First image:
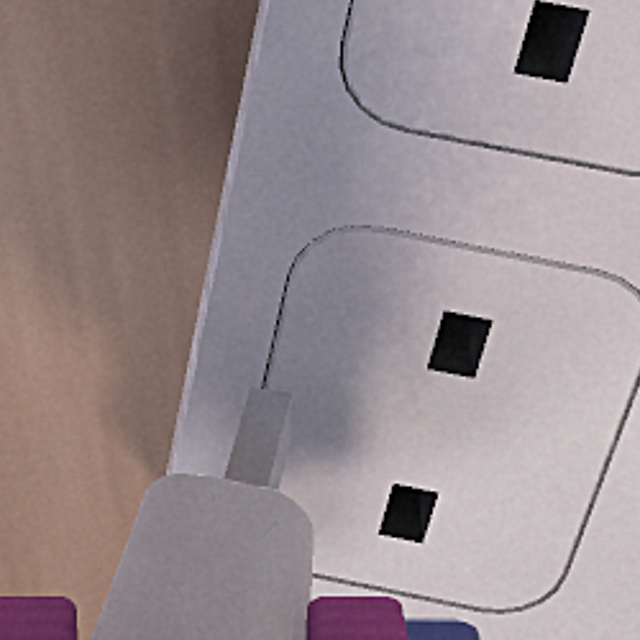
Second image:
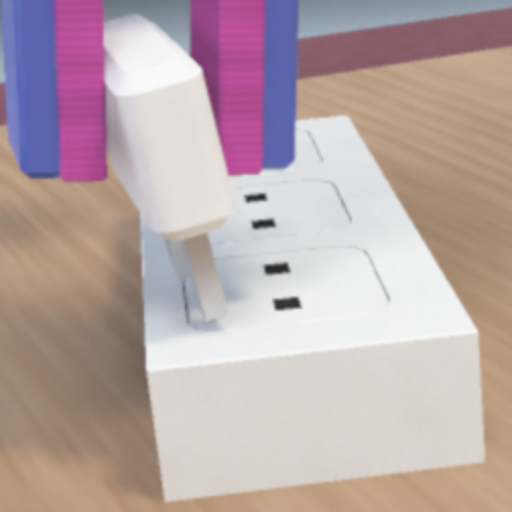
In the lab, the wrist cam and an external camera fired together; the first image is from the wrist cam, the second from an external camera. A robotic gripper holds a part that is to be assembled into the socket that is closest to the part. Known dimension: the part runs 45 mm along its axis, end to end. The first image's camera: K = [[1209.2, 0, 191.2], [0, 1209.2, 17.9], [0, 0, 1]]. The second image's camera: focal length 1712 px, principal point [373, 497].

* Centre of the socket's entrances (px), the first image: [432, 432]
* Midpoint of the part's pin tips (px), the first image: [269, 493]
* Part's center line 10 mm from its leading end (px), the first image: [250, 573]
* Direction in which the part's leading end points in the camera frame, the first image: [0.24, -0.41, 0.88]
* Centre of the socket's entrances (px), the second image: [281, 285]
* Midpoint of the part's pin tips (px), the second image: [200, 293]
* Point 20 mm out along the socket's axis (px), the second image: [270, 178]
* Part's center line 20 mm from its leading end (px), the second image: [171, 187]
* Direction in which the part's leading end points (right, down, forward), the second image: [0.19, 0.85, 0.49]
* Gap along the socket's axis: 3.1 mm
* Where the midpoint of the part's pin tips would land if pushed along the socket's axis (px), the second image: [202, 310]
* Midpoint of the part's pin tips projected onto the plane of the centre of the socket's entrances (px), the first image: [271, 472]

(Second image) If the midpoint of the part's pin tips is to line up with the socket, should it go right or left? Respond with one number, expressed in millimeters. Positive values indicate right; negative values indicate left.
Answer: +14.7

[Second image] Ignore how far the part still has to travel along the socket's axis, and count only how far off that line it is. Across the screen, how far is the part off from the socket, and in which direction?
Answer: 14.7 mm to the left

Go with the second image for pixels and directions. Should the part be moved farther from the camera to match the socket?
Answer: Yes

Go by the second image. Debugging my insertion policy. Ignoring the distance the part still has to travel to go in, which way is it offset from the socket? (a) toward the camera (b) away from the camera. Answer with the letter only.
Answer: a

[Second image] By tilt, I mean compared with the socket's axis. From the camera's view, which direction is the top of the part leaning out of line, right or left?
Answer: Left

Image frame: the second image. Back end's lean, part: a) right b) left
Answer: b

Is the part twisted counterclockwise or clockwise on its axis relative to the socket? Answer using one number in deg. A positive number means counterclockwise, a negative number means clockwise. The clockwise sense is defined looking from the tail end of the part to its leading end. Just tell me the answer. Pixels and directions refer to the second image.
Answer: +9

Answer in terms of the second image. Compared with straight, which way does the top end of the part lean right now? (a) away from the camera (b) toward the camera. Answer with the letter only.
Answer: b

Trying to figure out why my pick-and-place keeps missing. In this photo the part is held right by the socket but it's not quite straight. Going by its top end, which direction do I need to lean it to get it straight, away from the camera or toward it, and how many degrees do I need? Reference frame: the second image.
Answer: Away from the camera, 5°
